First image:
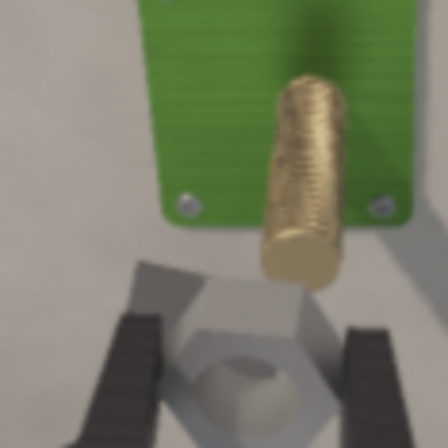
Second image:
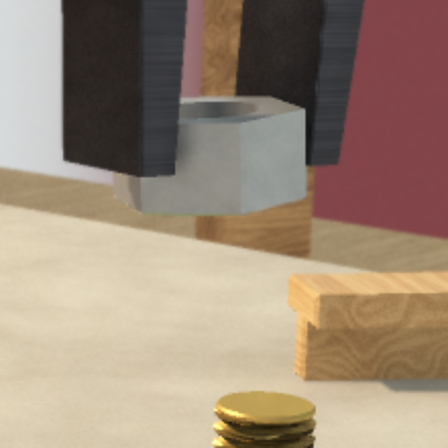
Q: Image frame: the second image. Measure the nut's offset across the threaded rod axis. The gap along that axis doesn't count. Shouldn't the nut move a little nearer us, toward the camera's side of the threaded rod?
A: Yes
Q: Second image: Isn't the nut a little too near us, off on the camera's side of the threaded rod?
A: No
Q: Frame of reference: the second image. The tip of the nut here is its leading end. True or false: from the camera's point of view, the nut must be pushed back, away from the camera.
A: False
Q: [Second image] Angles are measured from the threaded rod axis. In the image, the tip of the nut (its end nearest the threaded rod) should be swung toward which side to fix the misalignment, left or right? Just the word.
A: left
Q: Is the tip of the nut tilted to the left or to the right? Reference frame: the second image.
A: The tip is tilted to the right.
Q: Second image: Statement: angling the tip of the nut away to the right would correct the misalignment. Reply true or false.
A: false
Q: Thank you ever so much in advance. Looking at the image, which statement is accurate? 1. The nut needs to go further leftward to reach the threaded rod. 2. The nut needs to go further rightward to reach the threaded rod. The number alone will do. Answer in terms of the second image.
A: 2
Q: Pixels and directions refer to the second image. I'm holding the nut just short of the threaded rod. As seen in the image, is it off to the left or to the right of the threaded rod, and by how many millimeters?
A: To the left, 7.5 mm
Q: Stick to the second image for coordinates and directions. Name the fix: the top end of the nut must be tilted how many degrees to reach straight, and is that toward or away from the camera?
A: 2 degrees away from the camera
